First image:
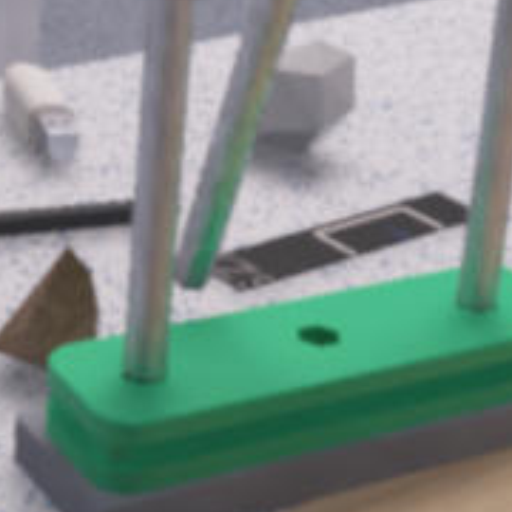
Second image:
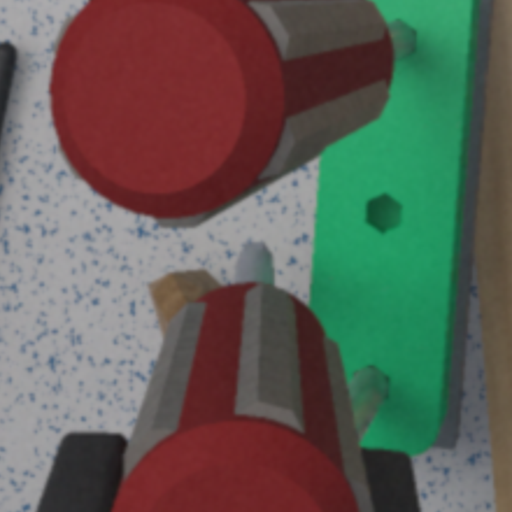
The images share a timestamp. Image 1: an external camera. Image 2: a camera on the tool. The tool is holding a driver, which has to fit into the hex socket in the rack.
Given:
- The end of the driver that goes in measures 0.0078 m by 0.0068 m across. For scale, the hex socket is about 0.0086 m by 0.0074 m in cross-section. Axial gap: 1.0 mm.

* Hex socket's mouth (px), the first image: (318, 335)
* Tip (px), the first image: (189, 280)
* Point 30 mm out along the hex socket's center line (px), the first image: (335, 185)
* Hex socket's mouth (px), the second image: (383, 213)
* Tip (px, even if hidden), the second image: (255, 257)
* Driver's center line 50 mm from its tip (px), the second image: (251, 312)
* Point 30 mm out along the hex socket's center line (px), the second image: (354, 241)
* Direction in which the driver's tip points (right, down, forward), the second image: [-0.06, 0.00, 1.00]
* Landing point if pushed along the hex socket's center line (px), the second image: (256, 256)
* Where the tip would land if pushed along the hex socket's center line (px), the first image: (189, 285)

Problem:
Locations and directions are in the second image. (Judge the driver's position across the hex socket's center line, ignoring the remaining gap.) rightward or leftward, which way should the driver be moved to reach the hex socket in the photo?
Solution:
rightward

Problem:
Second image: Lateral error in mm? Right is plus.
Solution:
-27.4 mm

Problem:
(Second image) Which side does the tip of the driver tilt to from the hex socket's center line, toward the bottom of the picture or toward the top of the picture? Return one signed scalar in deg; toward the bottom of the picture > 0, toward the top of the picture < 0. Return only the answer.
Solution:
1

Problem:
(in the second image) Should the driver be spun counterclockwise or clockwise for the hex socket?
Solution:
Counterclockwise

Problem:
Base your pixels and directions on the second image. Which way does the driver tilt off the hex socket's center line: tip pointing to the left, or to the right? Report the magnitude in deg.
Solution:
Left, 15°

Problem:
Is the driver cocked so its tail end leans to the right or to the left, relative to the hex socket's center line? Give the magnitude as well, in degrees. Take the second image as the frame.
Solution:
Right, 15°

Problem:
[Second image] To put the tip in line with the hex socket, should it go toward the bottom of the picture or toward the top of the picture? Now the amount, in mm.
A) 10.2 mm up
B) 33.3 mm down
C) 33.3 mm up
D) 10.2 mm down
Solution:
A
